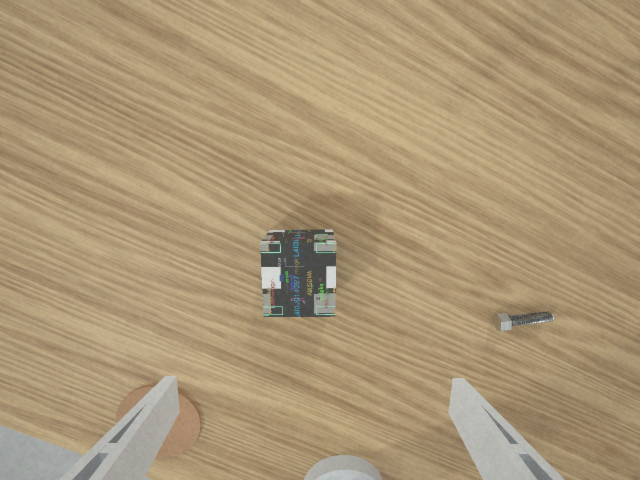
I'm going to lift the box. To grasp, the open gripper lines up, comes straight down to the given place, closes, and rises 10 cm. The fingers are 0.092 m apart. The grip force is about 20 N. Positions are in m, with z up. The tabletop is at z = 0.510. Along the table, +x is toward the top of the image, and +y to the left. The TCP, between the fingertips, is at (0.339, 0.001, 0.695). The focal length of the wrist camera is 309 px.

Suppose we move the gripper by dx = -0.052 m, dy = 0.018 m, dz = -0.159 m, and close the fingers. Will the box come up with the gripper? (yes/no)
no

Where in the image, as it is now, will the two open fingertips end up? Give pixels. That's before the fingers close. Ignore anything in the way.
(242, 317) and (347, 318)

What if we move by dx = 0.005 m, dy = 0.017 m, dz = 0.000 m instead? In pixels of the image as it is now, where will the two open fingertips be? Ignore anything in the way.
(124, 382) and (400, 383)

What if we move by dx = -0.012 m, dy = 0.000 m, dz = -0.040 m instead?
(217, 357) and (412, 358)
